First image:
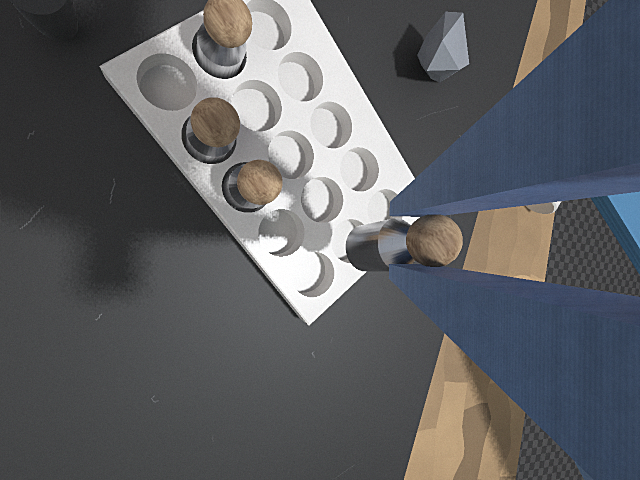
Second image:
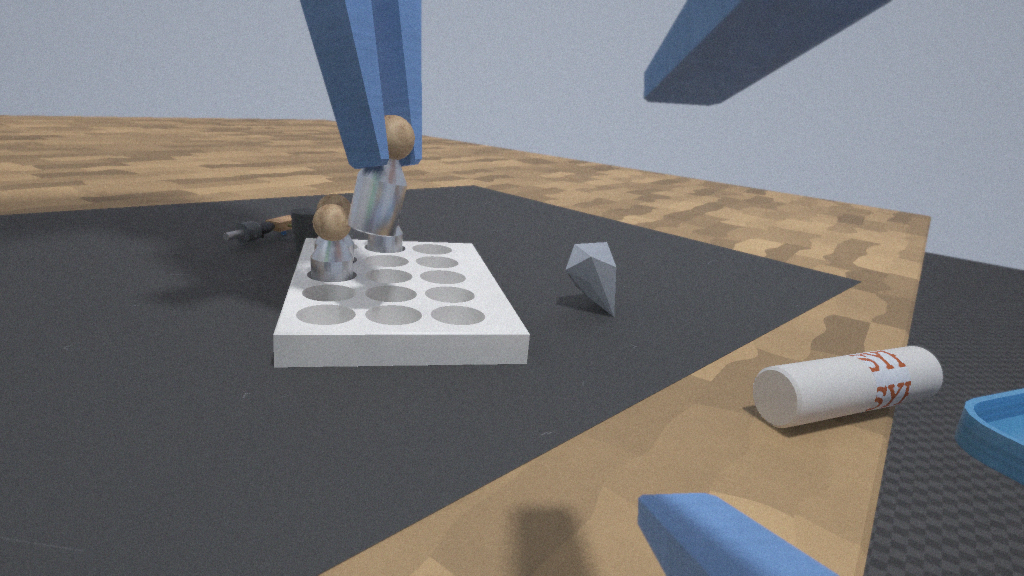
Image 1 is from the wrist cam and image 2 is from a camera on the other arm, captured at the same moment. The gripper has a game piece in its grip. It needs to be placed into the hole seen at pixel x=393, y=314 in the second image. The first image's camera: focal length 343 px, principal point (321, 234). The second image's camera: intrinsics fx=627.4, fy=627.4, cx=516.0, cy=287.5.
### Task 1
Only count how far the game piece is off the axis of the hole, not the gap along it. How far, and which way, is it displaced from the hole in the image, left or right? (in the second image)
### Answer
9 mm left

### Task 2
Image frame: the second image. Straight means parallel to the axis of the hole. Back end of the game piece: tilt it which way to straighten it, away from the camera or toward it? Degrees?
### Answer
Toward the camera, 3°

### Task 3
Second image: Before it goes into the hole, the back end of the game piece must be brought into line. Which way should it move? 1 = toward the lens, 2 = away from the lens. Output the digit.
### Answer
1

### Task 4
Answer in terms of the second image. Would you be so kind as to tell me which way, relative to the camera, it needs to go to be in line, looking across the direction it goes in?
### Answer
Toward the camera

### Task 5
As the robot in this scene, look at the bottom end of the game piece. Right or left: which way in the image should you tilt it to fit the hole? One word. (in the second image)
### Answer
right

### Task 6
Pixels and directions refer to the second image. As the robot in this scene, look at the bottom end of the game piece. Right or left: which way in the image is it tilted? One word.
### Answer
left

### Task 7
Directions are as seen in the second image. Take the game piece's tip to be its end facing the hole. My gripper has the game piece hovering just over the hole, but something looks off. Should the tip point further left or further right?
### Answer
Further right.
